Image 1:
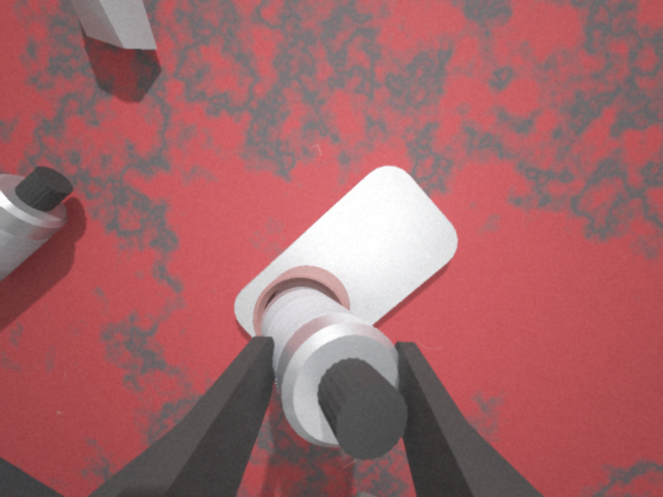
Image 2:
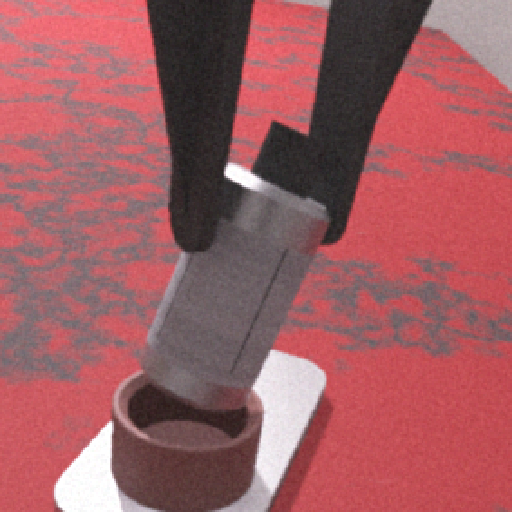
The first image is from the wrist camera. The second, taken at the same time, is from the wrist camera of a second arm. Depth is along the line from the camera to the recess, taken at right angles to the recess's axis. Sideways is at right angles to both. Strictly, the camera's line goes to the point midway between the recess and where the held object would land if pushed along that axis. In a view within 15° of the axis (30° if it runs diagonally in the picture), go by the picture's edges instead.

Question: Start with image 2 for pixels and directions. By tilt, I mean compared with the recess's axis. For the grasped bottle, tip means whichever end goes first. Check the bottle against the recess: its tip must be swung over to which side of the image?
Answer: Right
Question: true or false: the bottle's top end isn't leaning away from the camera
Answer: false
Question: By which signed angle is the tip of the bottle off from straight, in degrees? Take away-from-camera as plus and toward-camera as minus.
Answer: -13°
